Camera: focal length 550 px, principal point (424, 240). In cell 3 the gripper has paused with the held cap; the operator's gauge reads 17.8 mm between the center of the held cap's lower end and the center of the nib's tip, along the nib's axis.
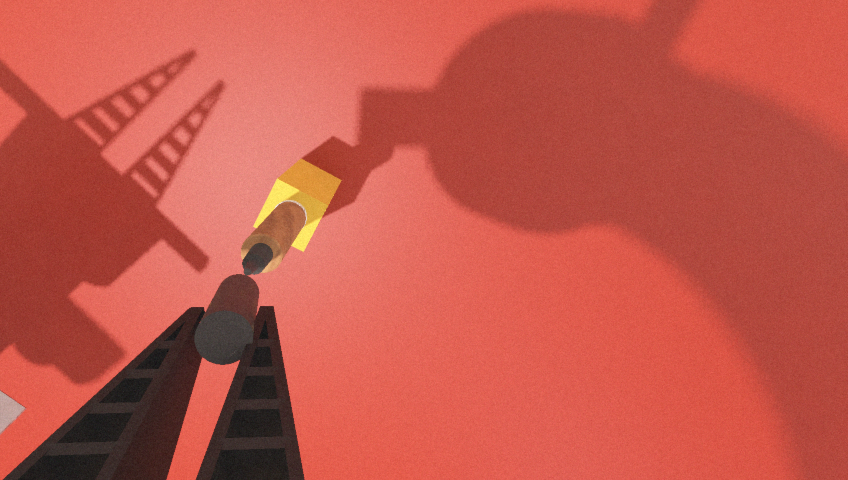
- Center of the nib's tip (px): (247, 272)
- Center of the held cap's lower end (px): (238, 293)
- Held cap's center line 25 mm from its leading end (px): (232, 311)
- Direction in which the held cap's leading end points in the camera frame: [-0.26, -0.10, 0.96]
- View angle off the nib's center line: 24.8°
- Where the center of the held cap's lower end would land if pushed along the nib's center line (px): (253, 273)
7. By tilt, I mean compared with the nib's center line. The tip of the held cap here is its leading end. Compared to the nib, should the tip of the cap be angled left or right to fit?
Right.
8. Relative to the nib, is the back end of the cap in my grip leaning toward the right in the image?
Yes
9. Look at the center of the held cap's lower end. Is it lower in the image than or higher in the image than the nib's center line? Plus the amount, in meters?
Lower, 0.0005 m
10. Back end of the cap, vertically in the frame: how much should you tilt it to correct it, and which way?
10.3°, down
